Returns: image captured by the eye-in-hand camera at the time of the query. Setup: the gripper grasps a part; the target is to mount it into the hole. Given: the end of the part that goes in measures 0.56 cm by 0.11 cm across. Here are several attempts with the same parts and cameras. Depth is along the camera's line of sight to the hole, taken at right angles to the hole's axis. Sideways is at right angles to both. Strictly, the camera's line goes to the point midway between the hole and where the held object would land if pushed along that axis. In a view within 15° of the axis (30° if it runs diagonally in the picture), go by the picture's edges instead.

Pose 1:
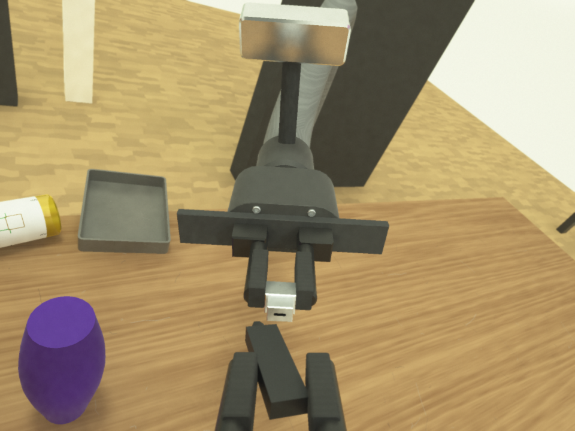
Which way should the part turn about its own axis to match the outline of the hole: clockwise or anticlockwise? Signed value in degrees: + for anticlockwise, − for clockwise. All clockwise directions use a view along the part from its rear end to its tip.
2
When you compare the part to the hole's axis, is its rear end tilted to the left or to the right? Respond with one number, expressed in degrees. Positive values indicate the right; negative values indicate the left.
16
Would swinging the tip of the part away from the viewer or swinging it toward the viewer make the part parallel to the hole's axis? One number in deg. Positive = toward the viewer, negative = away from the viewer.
-1
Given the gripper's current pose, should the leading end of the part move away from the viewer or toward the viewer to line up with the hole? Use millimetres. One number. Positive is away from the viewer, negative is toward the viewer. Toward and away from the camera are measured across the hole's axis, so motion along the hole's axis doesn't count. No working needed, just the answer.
-1.5
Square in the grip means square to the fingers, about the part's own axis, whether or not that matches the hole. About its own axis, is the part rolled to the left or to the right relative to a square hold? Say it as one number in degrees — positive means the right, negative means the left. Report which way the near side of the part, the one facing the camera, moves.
5
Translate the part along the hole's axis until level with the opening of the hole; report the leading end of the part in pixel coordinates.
[257, 316]
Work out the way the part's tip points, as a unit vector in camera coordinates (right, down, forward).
[-0.28, -0.32, 0.90]

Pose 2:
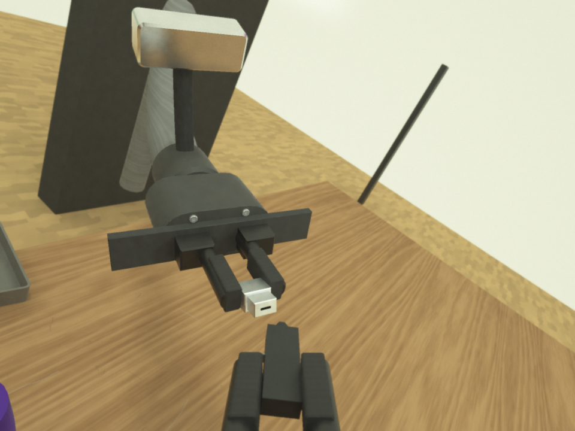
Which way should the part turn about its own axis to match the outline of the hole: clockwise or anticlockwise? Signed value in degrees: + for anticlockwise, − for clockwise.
8
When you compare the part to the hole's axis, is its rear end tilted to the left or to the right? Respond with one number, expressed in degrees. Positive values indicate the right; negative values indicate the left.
-23
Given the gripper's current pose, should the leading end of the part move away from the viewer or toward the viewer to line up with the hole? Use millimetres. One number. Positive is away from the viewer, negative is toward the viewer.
-0.9
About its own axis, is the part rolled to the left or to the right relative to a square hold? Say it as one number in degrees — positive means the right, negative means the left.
8
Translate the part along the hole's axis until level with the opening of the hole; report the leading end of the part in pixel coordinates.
[268, 307]
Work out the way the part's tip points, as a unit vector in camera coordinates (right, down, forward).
[0.00, -0.30, 0.95]

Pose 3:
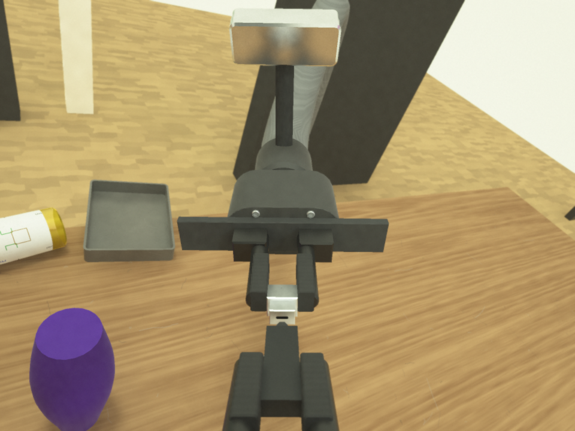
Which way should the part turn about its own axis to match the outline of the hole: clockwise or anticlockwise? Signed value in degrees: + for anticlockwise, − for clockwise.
0
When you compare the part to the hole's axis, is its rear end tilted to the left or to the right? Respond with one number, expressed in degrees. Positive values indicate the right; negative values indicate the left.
0
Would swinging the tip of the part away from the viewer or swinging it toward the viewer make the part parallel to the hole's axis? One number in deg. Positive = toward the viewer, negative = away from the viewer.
0
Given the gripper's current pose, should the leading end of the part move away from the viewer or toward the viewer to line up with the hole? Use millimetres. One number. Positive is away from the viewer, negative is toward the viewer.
0.0
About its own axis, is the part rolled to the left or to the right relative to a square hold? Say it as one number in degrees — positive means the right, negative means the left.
0
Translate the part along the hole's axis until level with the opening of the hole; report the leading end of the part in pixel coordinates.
[282, 317]
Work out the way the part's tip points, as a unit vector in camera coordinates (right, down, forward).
[0.00, -0.30, 0.95]

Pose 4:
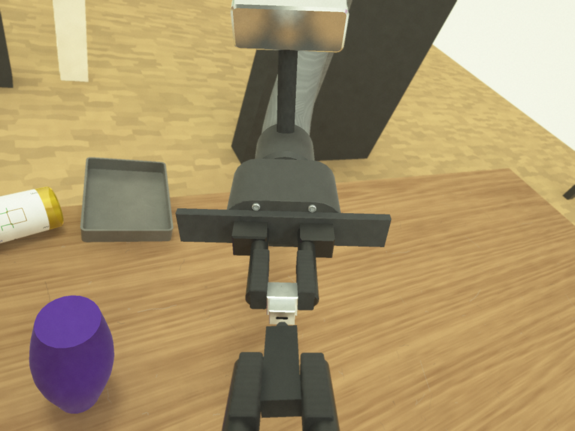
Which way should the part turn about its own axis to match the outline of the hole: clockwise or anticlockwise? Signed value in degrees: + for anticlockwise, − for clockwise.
-4
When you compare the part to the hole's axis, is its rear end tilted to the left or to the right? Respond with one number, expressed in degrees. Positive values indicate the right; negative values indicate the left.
0
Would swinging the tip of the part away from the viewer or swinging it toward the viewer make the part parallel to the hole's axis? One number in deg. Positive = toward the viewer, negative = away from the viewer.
4
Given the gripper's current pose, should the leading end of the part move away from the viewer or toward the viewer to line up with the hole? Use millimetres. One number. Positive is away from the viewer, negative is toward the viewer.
0.0
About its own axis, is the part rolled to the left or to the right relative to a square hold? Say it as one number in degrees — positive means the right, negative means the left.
-3
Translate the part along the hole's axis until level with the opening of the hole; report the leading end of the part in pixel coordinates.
[282, 318]
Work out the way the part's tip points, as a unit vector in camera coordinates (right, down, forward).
[0.00, -0.30, 0.95]

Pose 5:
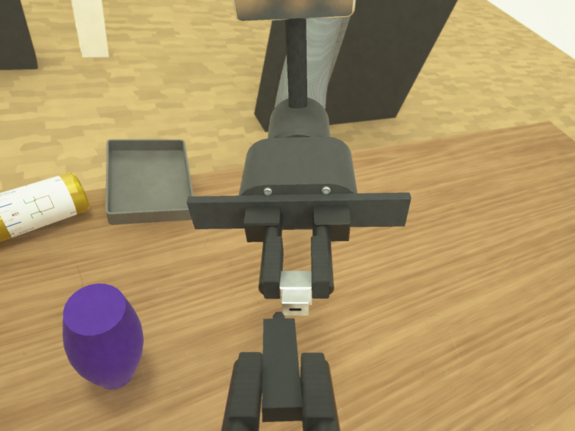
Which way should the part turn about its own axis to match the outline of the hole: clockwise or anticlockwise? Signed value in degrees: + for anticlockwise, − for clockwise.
3
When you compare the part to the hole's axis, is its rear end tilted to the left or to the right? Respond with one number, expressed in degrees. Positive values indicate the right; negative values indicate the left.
5
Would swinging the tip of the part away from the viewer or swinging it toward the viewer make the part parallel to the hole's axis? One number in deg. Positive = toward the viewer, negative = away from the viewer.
0
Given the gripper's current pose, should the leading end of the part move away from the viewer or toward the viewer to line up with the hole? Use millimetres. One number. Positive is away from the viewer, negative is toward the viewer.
-1.0
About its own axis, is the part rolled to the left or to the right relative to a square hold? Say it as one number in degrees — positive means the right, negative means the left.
0
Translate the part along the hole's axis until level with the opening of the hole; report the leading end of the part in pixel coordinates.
[278, 310]
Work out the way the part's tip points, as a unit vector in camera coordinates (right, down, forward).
[-0.04, -0.45, 0.89]

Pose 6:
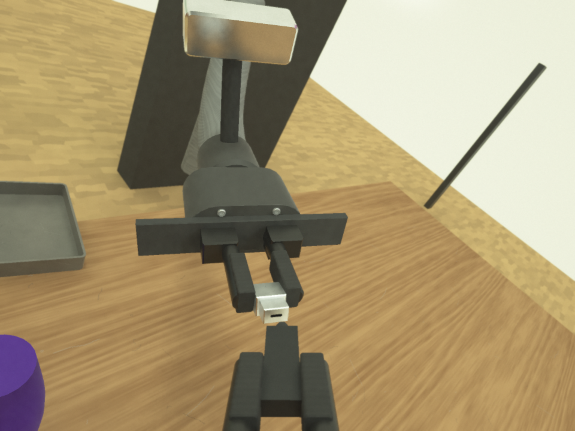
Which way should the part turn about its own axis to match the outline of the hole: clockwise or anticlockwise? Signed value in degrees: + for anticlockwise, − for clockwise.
-3
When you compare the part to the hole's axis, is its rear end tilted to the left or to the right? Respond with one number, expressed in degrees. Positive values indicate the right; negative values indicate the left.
-15
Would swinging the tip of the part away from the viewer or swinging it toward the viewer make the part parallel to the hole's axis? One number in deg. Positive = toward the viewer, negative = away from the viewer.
8
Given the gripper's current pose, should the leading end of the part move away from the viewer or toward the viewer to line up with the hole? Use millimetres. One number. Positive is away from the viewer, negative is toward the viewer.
-1.5
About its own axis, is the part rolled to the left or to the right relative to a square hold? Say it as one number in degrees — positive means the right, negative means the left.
0
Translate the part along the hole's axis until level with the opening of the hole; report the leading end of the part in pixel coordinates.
[279, 317]
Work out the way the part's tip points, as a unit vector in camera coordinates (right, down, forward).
[0.00, -0.30, 0.95]

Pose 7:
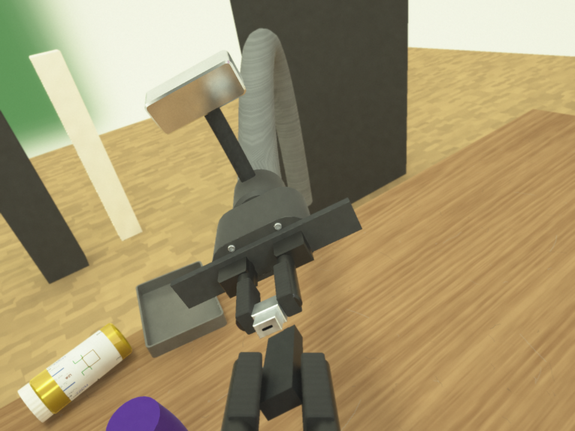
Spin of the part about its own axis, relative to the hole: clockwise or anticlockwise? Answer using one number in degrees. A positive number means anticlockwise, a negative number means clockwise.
5
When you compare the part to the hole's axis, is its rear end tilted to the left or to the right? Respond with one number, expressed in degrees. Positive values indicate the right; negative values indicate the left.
0
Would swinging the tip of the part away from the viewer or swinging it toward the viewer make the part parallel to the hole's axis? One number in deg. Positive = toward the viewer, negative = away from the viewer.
0
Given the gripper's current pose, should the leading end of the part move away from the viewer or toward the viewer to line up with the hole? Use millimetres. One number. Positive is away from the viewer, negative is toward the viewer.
5.2
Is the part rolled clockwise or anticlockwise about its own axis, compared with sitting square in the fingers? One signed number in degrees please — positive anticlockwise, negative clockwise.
32
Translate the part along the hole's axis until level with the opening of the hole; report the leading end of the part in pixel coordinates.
[287, 321]
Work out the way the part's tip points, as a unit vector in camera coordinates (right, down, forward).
[0.04, -0.21, 0.98]

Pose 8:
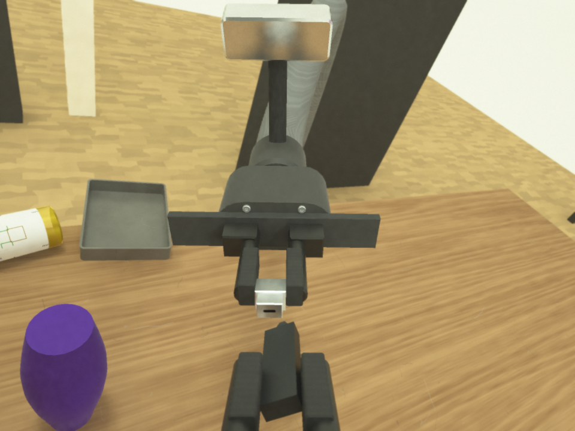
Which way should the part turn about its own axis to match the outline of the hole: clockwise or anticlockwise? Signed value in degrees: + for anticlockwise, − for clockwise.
-21
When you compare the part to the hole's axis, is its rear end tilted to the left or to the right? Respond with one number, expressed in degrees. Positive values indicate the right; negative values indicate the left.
0
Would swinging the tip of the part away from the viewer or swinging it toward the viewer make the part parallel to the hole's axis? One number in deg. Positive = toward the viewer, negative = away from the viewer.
0
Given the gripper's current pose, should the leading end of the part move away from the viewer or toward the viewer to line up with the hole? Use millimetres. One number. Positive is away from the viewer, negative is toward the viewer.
-3.6
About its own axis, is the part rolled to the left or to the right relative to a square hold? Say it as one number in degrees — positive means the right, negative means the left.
-21
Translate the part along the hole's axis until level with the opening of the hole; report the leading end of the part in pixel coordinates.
[282, 318]
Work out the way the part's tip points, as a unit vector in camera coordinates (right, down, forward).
[0.00, -0.30, 0.95]
